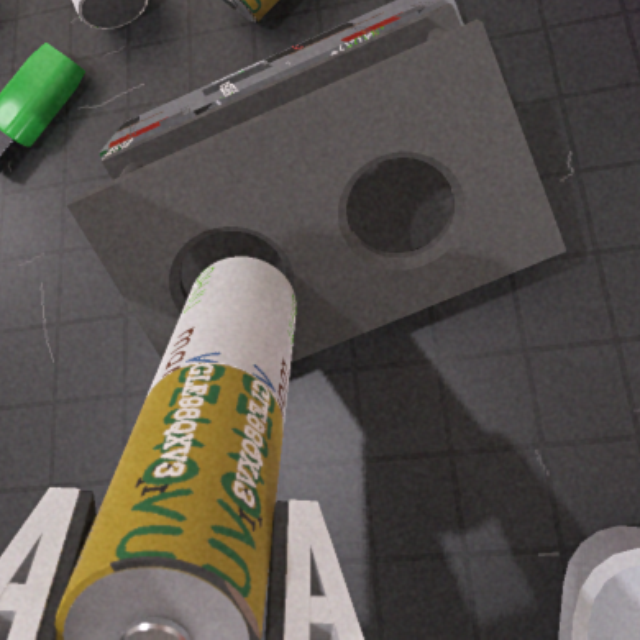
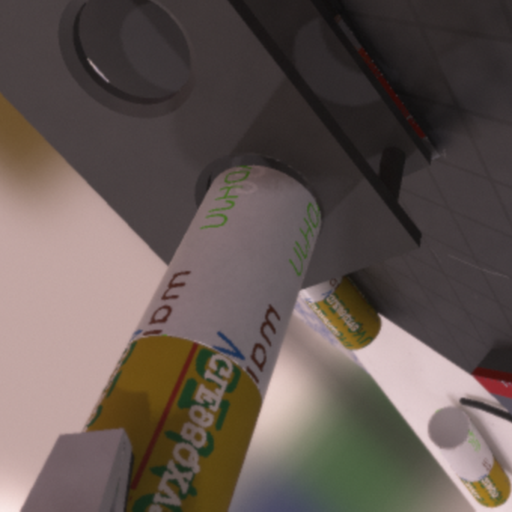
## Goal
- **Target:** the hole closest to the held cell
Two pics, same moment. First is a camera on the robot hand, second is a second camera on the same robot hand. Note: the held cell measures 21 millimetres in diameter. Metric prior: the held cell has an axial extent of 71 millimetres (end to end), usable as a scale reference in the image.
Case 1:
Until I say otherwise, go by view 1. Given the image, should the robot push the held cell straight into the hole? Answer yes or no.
No. Tilt the held cell's rear end 3° right, pivoting on its tip. Shift the held cell 3 mm left and 2 mm towards the camera. Then slide it straight in.
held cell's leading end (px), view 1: [243, 304]
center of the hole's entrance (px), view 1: [232, 283]
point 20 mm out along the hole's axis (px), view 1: [221, 341]
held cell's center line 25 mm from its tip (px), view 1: [224, 379]
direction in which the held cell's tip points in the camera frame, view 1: [0.01, -0.27, 0.96]
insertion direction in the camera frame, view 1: [-0.04, -0.31, 0.95]
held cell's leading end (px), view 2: [264, 209]
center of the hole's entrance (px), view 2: [258, 207]
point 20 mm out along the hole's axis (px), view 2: [225, 285]
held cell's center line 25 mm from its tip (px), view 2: [217, 319]
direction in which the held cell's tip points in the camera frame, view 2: [0.28, -0.61, 0.74]
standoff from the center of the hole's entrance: 3 mm
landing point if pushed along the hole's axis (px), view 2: [269, 197]
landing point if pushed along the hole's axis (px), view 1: [244, 295]
